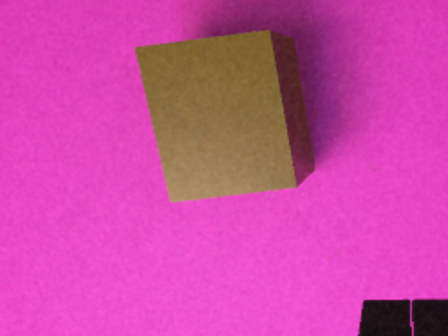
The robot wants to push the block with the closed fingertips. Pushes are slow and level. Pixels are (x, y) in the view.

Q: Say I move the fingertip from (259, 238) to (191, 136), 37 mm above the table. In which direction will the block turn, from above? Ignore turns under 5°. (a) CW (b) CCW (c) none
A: a
